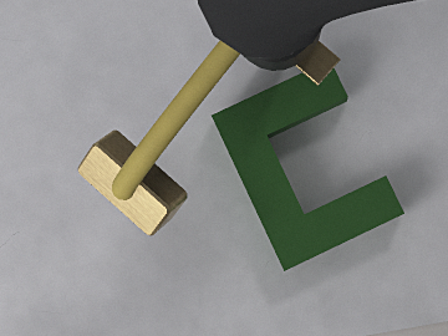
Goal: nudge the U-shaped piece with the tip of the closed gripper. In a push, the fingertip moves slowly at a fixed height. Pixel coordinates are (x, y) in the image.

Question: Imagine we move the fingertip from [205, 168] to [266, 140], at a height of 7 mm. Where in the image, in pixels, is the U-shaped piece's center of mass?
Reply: [297, 170]

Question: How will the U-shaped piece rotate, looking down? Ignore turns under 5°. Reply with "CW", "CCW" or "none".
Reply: CW
